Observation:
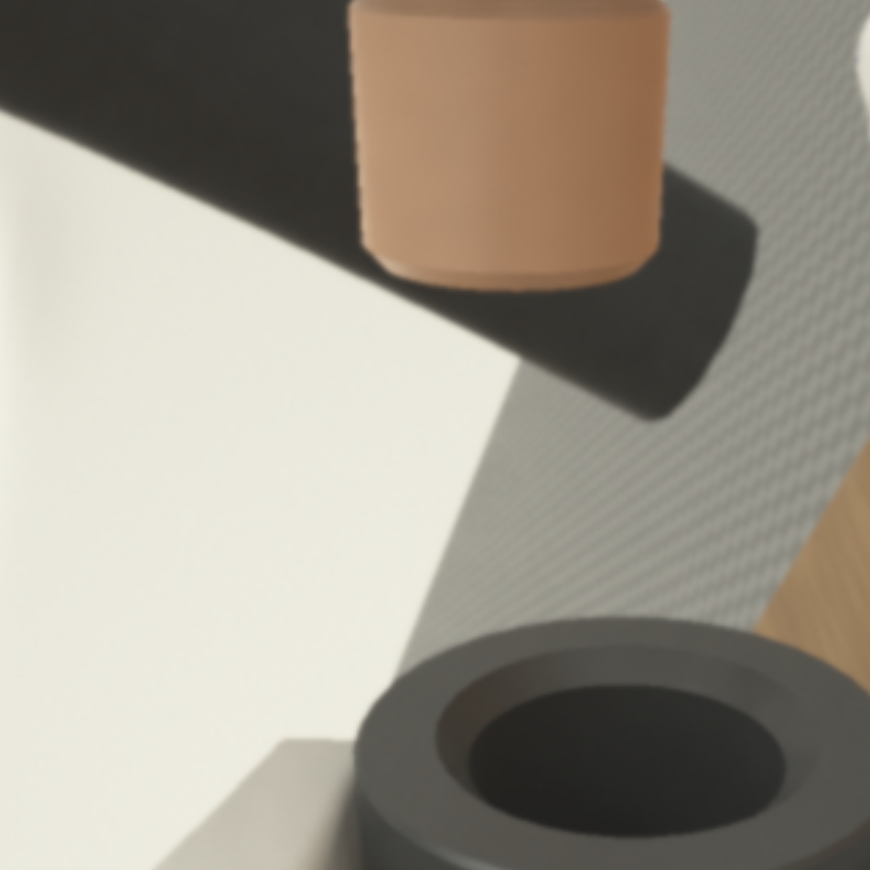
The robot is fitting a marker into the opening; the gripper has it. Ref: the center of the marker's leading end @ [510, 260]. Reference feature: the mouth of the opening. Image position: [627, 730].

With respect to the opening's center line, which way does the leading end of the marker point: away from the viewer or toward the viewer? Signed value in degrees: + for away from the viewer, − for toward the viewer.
-1
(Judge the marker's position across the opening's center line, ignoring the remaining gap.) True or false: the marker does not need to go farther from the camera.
True
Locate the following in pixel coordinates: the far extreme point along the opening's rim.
[622, 658]
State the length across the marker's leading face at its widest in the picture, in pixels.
255 px
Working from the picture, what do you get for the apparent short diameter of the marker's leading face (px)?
55 px
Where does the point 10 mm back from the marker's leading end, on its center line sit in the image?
[510, 51]
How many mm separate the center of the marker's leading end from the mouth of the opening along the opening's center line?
22.5 mm
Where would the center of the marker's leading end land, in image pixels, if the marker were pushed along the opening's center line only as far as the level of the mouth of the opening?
[519, 627]
